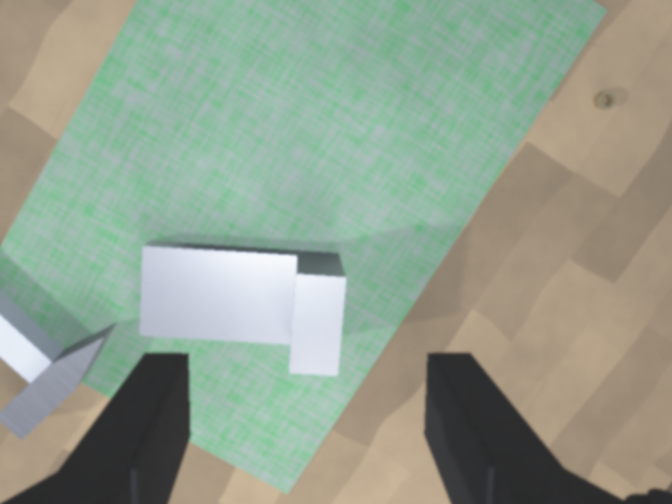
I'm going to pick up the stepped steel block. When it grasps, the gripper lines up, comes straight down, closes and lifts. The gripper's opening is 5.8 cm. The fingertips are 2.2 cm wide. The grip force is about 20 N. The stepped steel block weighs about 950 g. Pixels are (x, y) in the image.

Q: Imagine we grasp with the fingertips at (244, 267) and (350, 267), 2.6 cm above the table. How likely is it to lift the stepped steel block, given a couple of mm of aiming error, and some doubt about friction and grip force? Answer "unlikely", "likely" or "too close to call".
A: too close to call
